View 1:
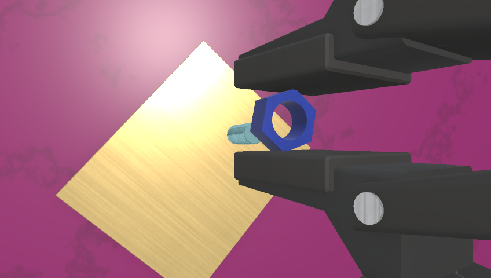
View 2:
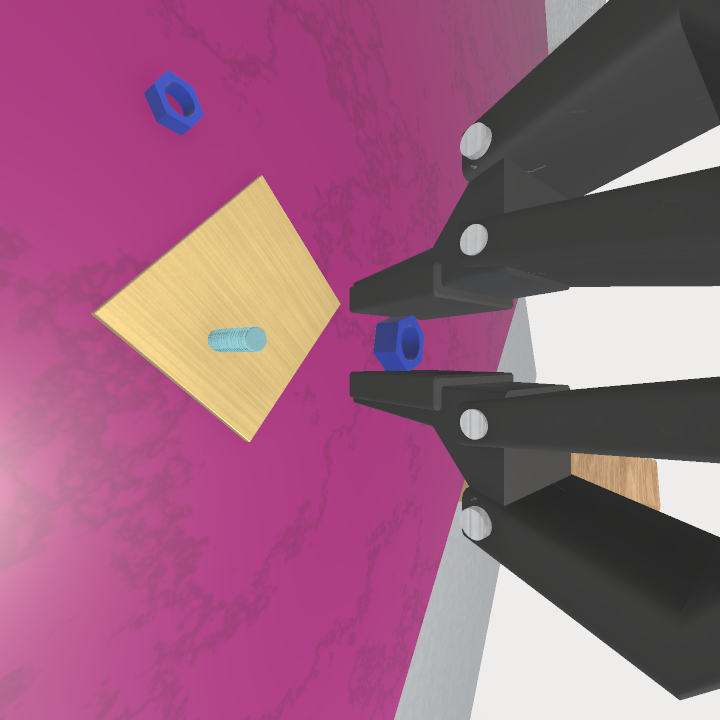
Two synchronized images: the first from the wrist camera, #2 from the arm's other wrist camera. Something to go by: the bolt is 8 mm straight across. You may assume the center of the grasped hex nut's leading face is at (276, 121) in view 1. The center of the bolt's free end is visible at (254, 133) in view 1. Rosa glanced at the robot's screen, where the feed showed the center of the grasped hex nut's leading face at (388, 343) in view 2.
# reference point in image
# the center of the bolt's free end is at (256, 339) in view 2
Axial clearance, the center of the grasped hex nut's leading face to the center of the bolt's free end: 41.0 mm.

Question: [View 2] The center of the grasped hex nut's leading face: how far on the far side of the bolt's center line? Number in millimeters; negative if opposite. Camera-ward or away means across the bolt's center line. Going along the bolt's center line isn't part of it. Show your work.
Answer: View 2: leading end at (388, 343), bolt at (256, 339)
View 1: leading end at (276, 121), bolt at (254, 133)
Let g be the gap along the axis, d the offset away from view 2's camera, and s the offset downward in view 2
s ≈ 2.2 mm
In view 2 it looks 32.7 mm out along the axis: 0.6 g + 0.8 d - 0.01 s = 32.7
In view 1 it looks 5.4 mm out along the axis: 0.36 g - 0.93 d + 0.02 s = 5.4
Solving: g = 41.0 mm, d = 10.1 mm
Answer: 10.1
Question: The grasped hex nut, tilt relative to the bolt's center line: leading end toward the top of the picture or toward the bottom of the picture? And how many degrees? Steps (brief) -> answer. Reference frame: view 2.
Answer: Leading end at (388, 343)
10 mm back along its center line: (422, 342)
If it were straight, that would be at (423, 343)
The difference has a component of 0.7 px toward the top of the picture
At about 4.11 px/mm, that's 0.7 / 4.11 = 0.2 mm
Its rear end leans asin(0.2 / 10) = 1° that way, so its leading end points toward the bottom of the picture
Answer: Down, 1°
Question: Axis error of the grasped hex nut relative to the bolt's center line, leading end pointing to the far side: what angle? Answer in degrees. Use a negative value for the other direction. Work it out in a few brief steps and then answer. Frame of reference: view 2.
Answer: Leading end at (388, 343)
10 mm back along its center line: (422, 342)
If it were straight, that would be at (423, 343)
The difference has a component of 0.8 px to the near side
At about 1.81 px/mm, that's 0.8 / 1.81 = 0.4 mm
Its rear end leans asin(0.4 / 10) = 2° that way, so its leading end points to the far side
Answer: 2
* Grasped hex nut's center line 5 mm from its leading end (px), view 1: (286, 120)
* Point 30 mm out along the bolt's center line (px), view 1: (293, 130)
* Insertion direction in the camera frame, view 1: [-0.34, 0.01, 0.94]
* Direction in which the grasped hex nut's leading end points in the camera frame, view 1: [-0.38, 0.00, 0.92]
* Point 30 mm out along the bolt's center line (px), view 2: (330, 336)
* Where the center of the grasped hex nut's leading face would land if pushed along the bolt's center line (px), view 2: (282, 345)
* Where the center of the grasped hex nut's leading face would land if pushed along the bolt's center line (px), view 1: (227, 128)
